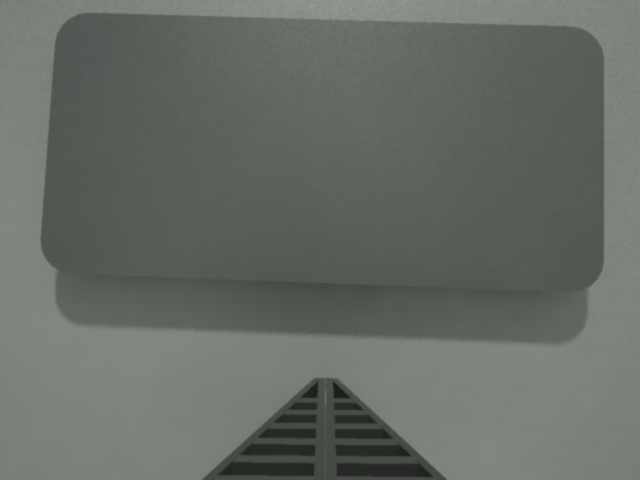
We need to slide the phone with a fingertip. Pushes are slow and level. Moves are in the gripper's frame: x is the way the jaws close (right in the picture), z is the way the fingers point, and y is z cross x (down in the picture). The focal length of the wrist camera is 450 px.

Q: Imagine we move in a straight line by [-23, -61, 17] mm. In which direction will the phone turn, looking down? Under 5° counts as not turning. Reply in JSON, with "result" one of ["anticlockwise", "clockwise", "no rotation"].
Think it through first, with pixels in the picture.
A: The push goes from [325, 385] to [239, 142].
In the picture, it goes mostly up.
The center of mass is at [323, 153].
The push's line passes left of the center of mass.
Pushing up, left of the center of mass, turns it clockwise.
Answer: {"result": "clockwise"}

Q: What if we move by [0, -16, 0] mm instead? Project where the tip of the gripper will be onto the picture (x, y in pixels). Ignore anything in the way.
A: [325, 327]
